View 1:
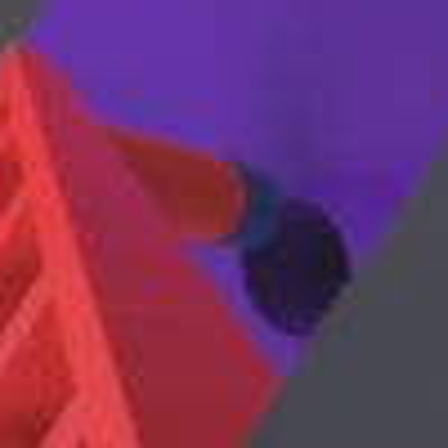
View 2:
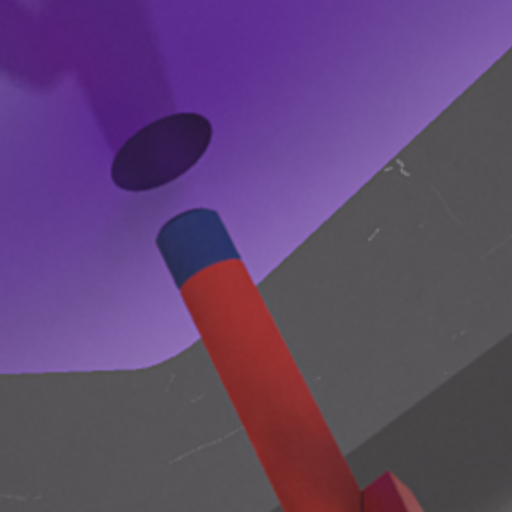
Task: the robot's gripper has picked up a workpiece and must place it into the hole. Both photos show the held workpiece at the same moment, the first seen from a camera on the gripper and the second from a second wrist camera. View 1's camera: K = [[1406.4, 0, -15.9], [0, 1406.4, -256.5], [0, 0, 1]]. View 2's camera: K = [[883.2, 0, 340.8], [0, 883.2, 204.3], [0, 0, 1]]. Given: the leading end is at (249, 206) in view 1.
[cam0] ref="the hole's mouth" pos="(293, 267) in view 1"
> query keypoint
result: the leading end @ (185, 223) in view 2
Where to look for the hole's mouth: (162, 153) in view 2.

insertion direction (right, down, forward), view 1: [0.71, 0.23, 0.66]
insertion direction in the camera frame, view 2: [-0.55, -0.74, 0.39]
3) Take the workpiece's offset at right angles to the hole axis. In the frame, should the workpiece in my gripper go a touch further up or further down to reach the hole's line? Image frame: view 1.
down
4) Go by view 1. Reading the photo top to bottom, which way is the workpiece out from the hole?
Toward the top
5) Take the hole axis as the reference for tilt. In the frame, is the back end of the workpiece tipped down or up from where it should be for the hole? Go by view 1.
up
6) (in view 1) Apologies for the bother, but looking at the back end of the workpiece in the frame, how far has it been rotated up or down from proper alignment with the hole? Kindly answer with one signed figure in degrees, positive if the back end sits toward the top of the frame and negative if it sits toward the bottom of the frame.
+6.2°
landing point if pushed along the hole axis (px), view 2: (158, 183)
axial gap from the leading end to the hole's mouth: 8.8 mm
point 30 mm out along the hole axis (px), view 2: (263, 304)
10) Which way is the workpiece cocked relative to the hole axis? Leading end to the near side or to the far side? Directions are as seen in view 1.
far side
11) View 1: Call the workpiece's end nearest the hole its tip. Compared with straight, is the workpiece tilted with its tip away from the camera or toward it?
It's tilted with its tip away from the camera.
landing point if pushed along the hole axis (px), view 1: (287, 207)
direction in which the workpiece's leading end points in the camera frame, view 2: [-0.47, -0.81, 0.34]
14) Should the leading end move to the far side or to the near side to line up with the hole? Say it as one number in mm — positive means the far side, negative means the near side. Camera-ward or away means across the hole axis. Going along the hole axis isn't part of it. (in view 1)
-0.5
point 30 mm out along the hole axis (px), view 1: (152, 270)
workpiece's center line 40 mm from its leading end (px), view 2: (299, 455)
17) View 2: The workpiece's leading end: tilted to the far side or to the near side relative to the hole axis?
near side
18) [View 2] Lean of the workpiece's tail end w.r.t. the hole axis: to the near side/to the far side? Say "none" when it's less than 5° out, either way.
none
